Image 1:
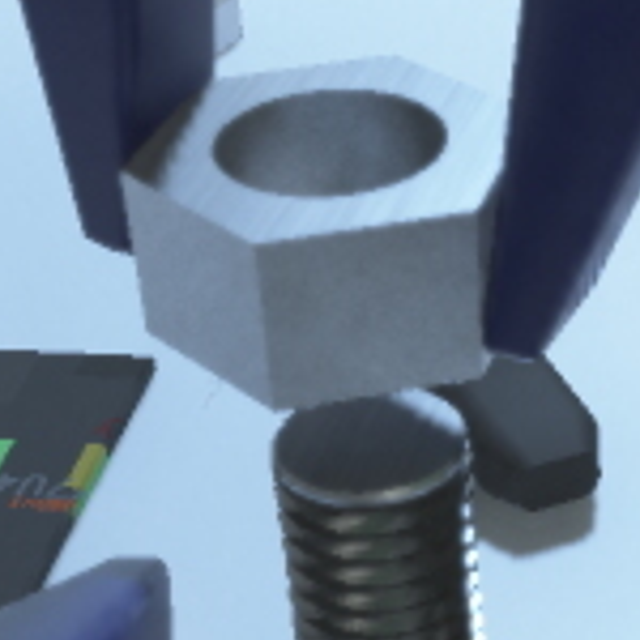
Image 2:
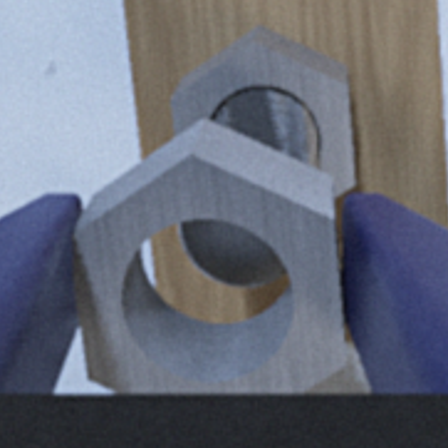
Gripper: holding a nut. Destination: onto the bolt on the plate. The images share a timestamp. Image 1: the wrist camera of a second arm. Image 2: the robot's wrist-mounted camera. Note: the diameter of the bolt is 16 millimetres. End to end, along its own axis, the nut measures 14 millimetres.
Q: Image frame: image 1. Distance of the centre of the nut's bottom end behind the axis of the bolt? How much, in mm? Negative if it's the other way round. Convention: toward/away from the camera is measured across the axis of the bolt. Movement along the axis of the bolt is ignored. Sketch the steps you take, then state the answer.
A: Image 1: leading end at [344, 303], bolt at [368, 436]
Image 2: leading end at [219, 250], bolt at [242, 227]
Let g be the gap along the axis, d the offset away from image 1's camera, and s the offset to the right in image 1
s ≈ -0.8 mm
In image 1 it looks 10.1 mm out along the axis: 0.81 g + 0.58 d = 10.1
In image 2 it looks 3.0 mm out along the axis: 0.35 g - 0.71 d - 0.61 s = 3.0
Solving: g = 11.1 mm, d = 1.9 mm
Answer: 1.9
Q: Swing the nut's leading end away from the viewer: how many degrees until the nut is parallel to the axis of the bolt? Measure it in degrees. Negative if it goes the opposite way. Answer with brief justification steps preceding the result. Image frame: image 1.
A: Leading end at [344, 303]
10 mm back along its center line: [334, 185]
If it were straight, that would be at [332, 185]
The difference has a component of 0.5 px toward the viewer
At about 6.52 px/mm, that's 0.5 / 6.52 = 0.1 mm
Its rear end leans asin(0.1 / 10) = 1° that way, so its leading end points away from the viewer
Answer: -1
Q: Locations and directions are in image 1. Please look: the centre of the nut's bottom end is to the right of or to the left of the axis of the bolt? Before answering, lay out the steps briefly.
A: Leading end at [344, 303], bolt at [368, 436]
Gap along the axis ≈ 11.1 mm
Pushed straight on, it lands at [357, 423]
Its miss has a component of 10.4 px to the left
Scale that way ≈ 12.85 px/mm
Offset = 10.4 / 12.85 = 0.8 mm
Answer: left
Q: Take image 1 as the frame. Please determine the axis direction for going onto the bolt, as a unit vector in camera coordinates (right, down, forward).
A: [0.05, 0.83, 0.56]
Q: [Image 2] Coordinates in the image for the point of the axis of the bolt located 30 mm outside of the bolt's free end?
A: [215, 338]
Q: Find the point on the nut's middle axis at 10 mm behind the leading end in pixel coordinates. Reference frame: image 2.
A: [210, 287]
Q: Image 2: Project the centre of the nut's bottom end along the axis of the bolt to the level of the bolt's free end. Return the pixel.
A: [228, 216]
